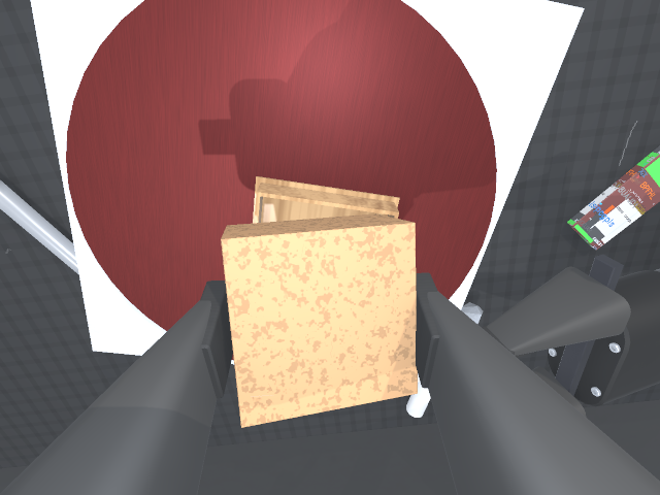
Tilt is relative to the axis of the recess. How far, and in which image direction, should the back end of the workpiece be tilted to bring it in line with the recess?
10.7° to the left

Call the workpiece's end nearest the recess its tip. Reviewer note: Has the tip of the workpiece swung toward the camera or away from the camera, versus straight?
The tip has swung 18.7° away from the camera.

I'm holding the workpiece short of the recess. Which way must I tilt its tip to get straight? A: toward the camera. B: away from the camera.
A

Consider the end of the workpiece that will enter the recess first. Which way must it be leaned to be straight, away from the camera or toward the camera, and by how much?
Toward the camera, 18.7°

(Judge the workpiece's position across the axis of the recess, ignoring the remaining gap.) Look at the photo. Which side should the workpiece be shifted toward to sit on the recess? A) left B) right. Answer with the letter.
B

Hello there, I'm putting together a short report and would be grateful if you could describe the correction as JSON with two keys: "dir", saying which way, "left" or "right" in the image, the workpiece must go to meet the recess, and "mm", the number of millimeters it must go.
{"dir": "right", "mm": 3}

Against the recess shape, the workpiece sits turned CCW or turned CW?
CCW

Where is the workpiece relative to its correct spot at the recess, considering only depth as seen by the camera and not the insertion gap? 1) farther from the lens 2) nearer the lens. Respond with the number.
2
